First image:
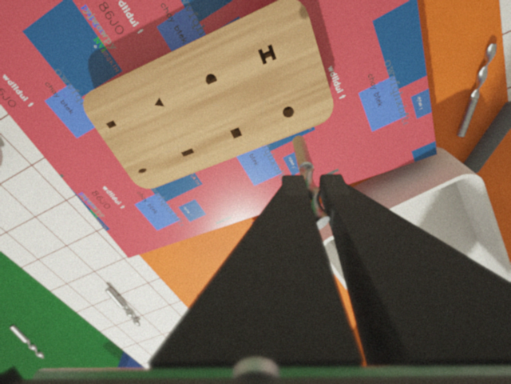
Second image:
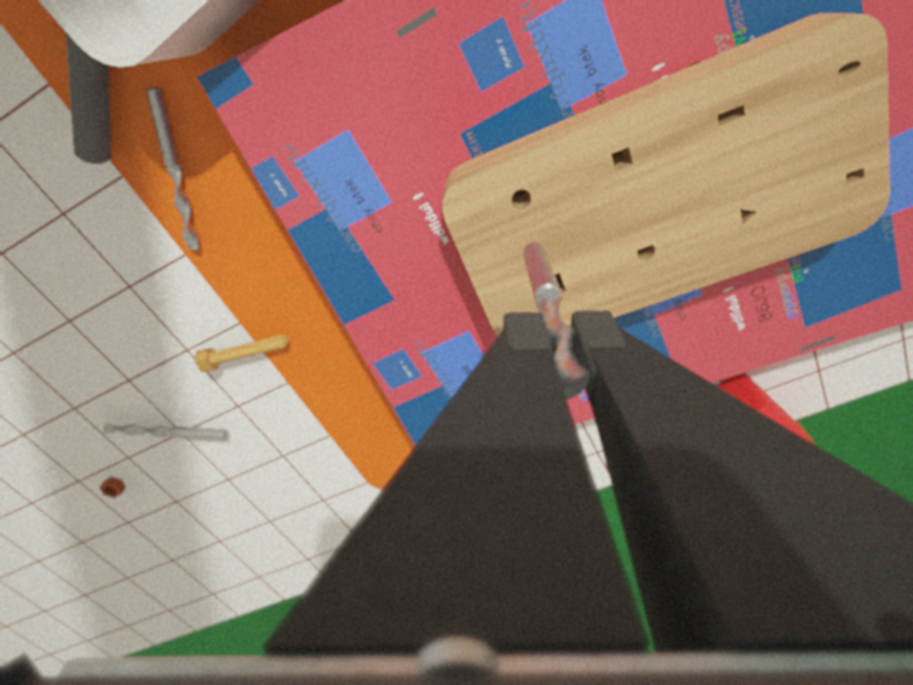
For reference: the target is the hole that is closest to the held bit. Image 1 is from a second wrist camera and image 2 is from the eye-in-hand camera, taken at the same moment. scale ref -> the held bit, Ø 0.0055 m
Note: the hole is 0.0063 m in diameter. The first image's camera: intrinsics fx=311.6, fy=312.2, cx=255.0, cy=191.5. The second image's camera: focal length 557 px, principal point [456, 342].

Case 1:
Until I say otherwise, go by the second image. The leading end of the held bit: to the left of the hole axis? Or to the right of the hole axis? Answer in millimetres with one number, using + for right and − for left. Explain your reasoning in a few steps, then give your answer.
Leading end at [533, 251], hole at [521, 199]
Gap along the axis ≈ 42.6 mm
Pushed straight in, it lands at [518, 199]
Its miss has a component of 2.9 px left
Scale that way ≈ 3.33 px/mm
Offset = 2.9 / 3.33 = 0.9 mm
Final answer: -0.9

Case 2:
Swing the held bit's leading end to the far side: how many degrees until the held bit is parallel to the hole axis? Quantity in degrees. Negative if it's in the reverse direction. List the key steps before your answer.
If it were straight, the held bit would be seen about 23° from end-on
It's seen about 22° from end-on
Its tail end leans 23 - 22 = 1° to the near side, so its leading end points to the far side
Final answer: -1
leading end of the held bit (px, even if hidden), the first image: [298, 141]
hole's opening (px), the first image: [288, 112]
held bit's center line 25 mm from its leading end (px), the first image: [306, 168]
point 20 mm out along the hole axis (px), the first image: [291, 124]
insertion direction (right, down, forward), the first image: [0.01, -0.51, 0.86]
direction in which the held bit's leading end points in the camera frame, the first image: [0.01, -0.53, 0.85]
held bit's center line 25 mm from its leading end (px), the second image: [547, 296]
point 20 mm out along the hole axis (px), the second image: [528, 220]
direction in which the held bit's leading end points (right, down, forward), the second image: [0.01, -0.50, 0.87]
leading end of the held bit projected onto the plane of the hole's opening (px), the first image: [290, 111]
